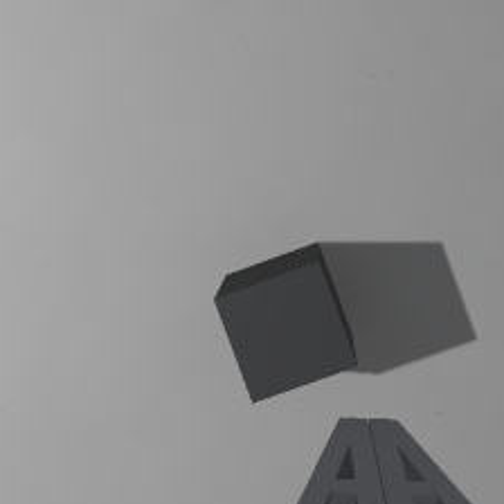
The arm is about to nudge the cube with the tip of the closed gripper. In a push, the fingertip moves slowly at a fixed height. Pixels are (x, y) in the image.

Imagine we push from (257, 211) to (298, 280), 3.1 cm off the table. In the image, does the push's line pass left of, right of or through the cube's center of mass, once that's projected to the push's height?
Right of it

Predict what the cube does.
It slides, and turns clockwise by about 20° (seen from above).
